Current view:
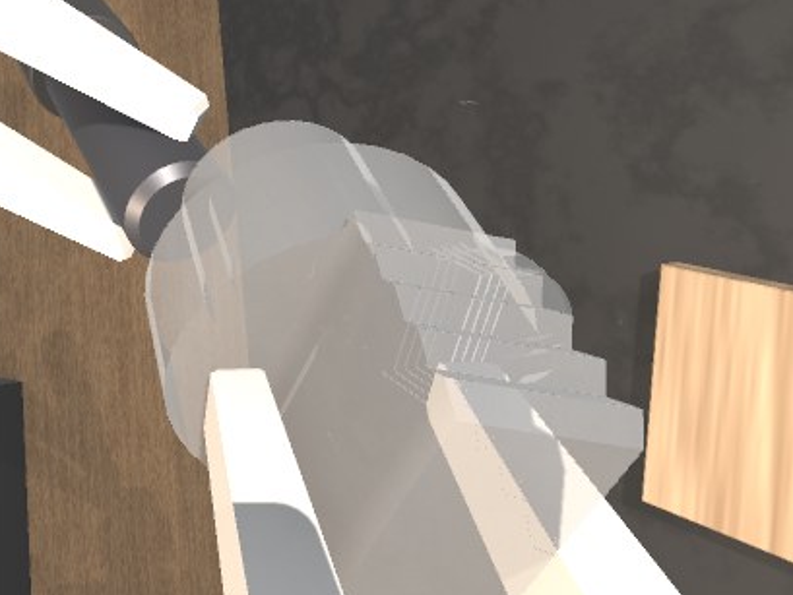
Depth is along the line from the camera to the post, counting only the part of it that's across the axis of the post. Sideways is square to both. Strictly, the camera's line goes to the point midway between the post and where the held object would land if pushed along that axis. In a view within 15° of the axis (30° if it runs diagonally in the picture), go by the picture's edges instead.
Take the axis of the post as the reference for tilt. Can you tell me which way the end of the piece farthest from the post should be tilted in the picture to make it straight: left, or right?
Right
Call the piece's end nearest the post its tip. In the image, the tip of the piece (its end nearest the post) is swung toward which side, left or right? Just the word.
right
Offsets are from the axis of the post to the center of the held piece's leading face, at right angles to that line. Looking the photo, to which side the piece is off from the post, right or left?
Right
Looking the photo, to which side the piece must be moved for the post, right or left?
Left
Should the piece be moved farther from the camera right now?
Yes
